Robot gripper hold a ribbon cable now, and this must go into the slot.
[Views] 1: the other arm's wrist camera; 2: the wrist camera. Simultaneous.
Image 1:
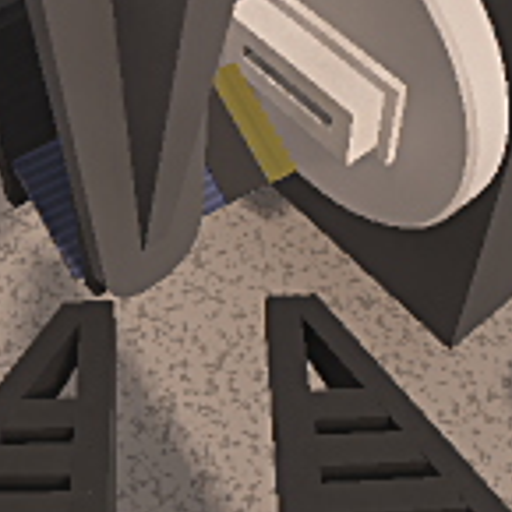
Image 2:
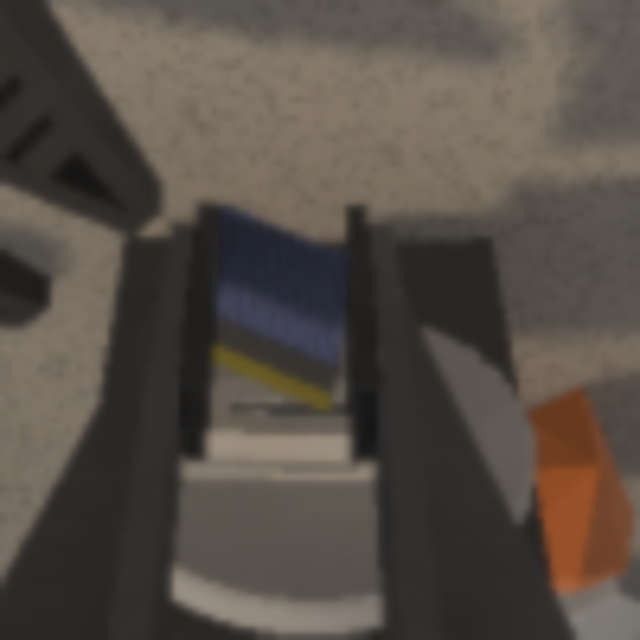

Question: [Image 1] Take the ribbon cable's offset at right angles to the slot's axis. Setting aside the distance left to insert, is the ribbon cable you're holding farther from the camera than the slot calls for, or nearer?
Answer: Nearer
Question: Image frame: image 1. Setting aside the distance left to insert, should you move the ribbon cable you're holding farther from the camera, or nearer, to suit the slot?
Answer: Farther
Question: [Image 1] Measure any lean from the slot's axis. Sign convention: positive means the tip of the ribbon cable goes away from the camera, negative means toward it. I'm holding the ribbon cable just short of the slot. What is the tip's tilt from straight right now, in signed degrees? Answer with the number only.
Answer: 7
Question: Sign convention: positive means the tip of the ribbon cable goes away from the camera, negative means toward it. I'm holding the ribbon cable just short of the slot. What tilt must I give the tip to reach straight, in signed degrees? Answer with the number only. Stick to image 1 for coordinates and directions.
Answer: -7
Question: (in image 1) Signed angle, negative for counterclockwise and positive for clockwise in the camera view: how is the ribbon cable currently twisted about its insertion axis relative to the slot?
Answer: 28°
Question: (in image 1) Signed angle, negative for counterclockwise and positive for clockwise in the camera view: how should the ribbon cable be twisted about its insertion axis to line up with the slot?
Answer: -28°
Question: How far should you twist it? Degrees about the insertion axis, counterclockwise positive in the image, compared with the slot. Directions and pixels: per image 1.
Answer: +28
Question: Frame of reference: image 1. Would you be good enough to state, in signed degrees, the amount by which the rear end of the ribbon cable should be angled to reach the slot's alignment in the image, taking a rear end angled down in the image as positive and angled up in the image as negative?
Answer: +7°
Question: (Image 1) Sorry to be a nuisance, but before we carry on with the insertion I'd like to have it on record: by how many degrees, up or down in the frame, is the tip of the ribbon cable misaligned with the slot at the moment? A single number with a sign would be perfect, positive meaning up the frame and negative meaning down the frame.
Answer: -7°
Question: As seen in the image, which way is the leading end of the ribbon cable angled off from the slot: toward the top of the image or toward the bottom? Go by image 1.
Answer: bottom
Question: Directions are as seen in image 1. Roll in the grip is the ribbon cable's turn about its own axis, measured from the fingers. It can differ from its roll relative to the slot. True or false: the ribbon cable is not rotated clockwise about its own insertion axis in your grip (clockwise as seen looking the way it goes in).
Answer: False
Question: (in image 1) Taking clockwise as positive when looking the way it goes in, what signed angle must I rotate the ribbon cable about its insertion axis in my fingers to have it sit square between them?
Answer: -28°
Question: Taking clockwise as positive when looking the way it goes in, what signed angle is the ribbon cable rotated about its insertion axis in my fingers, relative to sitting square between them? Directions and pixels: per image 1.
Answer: 28°
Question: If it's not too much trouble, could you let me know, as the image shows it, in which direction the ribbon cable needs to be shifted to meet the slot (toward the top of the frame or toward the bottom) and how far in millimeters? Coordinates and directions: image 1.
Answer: Toward the top of the frame, 2 mm
